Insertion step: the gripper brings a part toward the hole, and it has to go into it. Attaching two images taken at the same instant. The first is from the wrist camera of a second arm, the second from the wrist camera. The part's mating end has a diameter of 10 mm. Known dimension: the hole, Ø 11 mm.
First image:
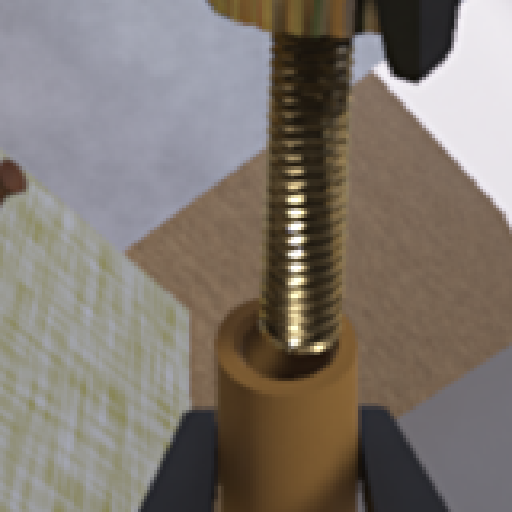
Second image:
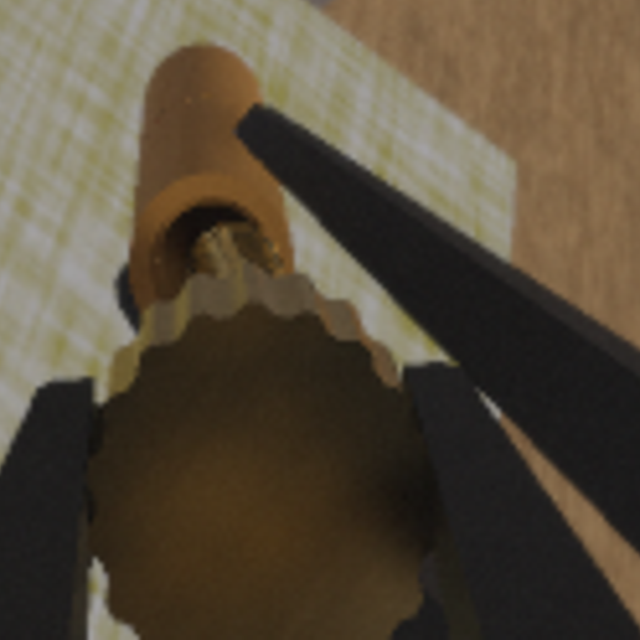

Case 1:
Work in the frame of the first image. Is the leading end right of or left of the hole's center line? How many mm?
2 mm right
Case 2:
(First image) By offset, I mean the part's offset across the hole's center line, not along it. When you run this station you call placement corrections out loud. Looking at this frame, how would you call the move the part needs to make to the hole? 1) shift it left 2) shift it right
1
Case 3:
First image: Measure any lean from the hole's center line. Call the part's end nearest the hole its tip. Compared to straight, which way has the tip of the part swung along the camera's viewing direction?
Toward the camera
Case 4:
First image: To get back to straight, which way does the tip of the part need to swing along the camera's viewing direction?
Away from the camera
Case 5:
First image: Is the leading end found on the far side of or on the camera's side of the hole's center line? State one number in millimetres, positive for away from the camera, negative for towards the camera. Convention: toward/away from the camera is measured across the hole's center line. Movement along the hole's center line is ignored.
-1
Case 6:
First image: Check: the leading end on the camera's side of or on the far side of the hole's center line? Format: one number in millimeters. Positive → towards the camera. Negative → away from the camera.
+1
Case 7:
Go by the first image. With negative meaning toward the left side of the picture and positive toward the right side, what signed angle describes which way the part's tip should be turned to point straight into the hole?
+3°
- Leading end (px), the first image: (300, 327)
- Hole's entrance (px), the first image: (286, 340)
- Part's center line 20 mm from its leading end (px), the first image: (307, 165)
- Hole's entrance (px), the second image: (211, 264)
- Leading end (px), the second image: (234, 273)
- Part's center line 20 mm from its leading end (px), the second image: (243, 348)
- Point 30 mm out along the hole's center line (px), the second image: (219, 409)
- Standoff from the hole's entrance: 3 mm
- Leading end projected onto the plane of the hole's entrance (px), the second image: (233, 262)
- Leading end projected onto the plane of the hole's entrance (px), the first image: (300, 349)
